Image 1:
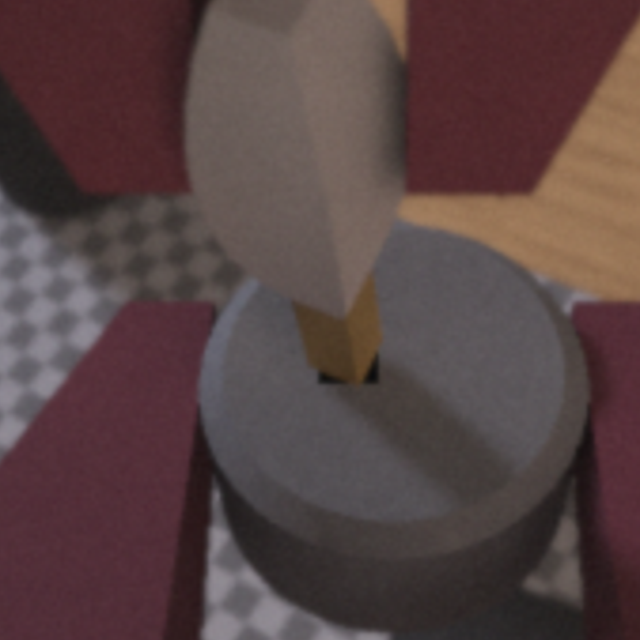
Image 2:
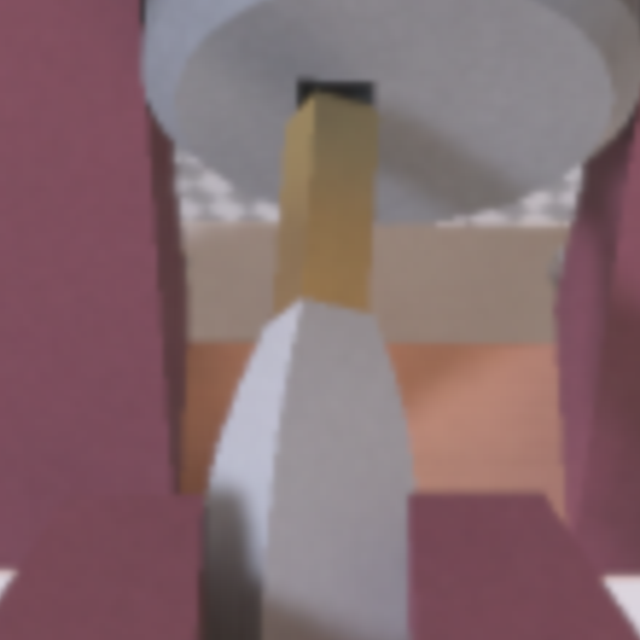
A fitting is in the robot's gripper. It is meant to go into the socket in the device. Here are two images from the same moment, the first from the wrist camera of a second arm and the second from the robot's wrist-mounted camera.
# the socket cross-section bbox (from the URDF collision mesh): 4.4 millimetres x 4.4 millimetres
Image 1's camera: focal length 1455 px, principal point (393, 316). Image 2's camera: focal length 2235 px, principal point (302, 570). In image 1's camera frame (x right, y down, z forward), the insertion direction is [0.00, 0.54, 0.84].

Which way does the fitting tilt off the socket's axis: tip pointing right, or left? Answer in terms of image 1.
Right

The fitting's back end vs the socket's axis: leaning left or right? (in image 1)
Left

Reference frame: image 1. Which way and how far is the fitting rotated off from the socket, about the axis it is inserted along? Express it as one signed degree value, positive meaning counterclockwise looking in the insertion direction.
-25°

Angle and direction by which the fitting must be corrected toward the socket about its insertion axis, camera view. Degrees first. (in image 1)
25° counterclockwise

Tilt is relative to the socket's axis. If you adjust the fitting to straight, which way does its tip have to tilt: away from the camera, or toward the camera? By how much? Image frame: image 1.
Toward the camera, 7 degrees

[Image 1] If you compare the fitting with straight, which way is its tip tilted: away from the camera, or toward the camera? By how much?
Away from the camera, 7 degrees

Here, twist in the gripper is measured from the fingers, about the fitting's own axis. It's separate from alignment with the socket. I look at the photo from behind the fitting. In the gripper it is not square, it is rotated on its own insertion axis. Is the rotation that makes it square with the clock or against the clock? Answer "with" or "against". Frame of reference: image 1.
against

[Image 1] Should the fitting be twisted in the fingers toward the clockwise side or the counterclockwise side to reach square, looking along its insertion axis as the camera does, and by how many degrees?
the counterclockwise side, 25 degrees
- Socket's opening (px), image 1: (348, 358)
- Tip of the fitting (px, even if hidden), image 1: (346, 357)
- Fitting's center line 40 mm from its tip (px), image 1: (276, 7)
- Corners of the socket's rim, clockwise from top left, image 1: (319, 332), (379, 332), (379, 384), (317, 384)
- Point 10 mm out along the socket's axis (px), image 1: (344, 279)
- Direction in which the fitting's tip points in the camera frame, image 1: [0.05, 0.43, 0.90]
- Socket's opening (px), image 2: (335, 103)
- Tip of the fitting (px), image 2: (332, 110)
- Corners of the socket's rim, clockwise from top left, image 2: (296, 79), (376, 80), (373, 125), (296, 125)
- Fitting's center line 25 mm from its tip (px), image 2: (304, 544)
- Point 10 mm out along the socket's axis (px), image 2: (334, 260)
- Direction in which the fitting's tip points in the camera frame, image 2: [0.06, -0.96, 0.26]
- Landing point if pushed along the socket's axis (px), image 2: (332, 104)
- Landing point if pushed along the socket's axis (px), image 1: (346, 359)
